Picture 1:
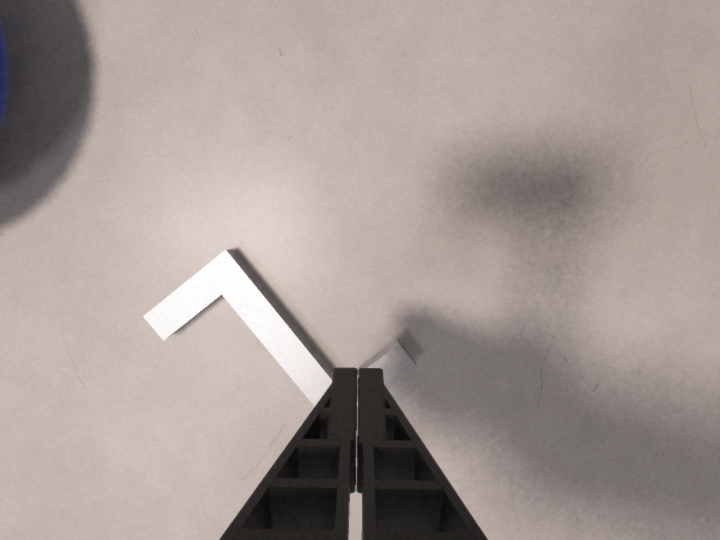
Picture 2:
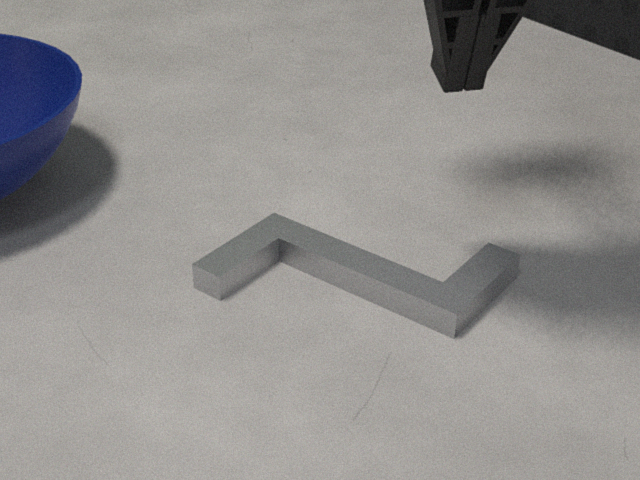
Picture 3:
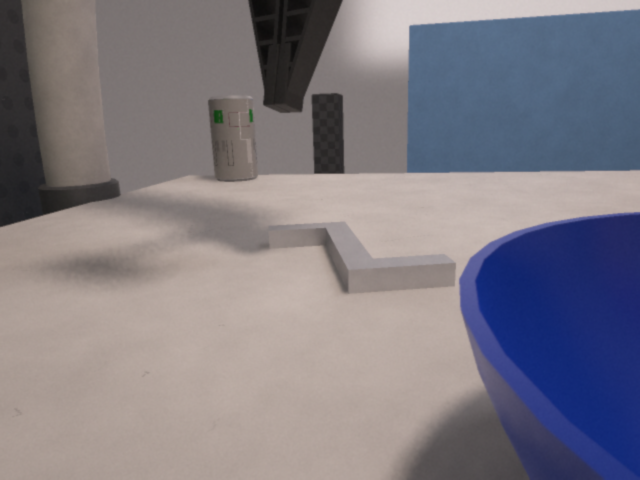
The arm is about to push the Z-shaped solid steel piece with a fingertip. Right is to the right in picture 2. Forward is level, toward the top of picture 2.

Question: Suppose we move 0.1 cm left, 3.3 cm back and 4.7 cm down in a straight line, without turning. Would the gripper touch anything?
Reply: No
